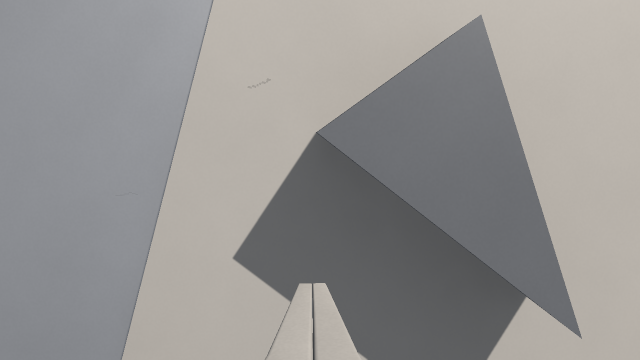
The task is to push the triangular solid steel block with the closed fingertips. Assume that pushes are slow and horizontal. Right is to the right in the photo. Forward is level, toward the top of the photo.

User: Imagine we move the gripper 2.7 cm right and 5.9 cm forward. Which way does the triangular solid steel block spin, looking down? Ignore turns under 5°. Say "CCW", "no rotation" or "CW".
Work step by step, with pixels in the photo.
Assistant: The push goes from (312, 304) to (416, 77).
In the photo, it goes mostly up.
The center of mass is at (444, 161). Projected to the push's height, it's at (456, 164).
The push's line passes left of the center of mass.
Pushing up, left of the center of mass, turns it clockwise.
Answer: CW
